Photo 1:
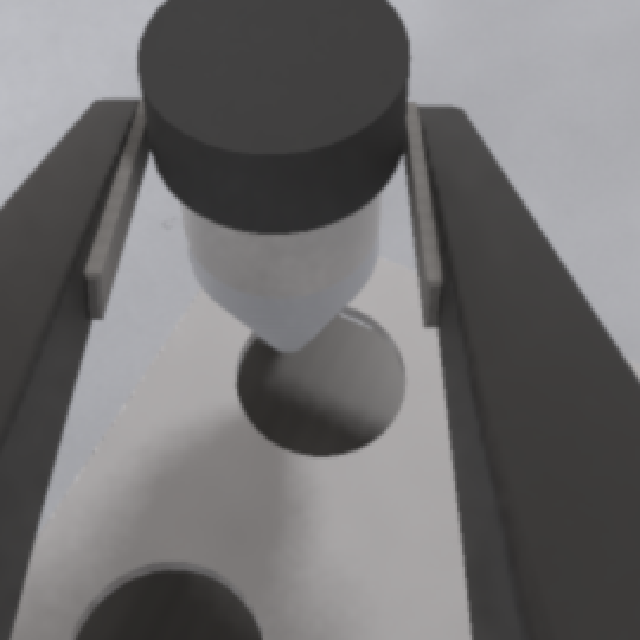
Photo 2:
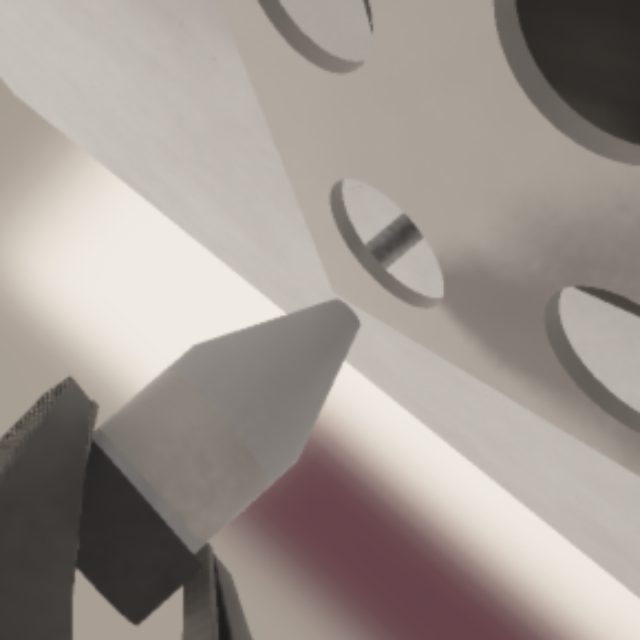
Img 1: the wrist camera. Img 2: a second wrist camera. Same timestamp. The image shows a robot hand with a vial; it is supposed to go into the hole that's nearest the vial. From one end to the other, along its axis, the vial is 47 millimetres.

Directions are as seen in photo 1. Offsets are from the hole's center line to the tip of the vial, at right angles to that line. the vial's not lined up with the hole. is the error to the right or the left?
to the left
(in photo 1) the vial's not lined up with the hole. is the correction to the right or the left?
to the right
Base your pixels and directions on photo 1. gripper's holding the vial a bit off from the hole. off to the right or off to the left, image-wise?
to the left
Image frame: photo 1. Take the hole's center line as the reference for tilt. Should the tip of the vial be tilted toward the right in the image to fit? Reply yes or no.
no
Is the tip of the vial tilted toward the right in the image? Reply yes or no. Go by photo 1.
yes
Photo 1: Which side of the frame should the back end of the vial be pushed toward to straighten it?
Right
